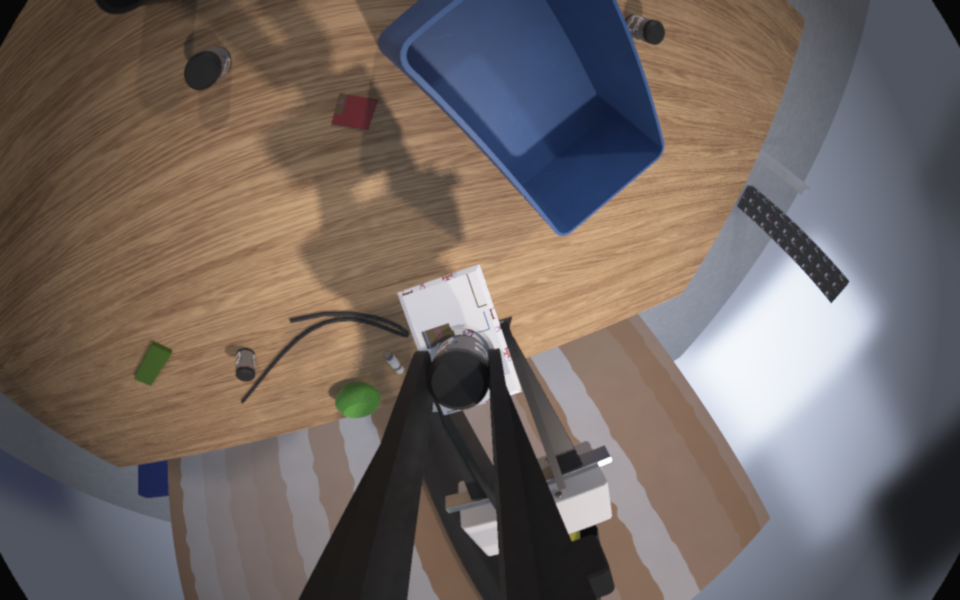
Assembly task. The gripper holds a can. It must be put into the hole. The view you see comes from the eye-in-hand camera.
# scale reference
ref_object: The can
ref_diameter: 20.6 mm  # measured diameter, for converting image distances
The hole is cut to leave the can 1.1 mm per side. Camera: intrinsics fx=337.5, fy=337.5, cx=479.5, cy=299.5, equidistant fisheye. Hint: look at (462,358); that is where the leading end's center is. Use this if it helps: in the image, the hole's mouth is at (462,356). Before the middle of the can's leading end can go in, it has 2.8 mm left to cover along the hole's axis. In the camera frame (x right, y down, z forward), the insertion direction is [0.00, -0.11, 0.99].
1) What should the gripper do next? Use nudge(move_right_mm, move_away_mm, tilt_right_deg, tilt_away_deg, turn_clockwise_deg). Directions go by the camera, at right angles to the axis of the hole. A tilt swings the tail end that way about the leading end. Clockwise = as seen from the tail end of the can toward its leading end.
nudge(0.0, -0.1, 0, 0, 0)

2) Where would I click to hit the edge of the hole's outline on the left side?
(435,351)

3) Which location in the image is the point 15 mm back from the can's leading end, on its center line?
(460,370)

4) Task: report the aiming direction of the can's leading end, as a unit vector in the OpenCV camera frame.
[0.00, -0.11, 0.99]

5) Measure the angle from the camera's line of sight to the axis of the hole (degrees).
16

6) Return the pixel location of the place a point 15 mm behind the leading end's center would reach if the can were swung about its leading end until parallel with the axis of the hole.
(460,369)

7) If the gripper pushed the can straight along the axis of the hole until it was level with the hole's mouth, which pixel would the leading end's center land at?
(462,356)
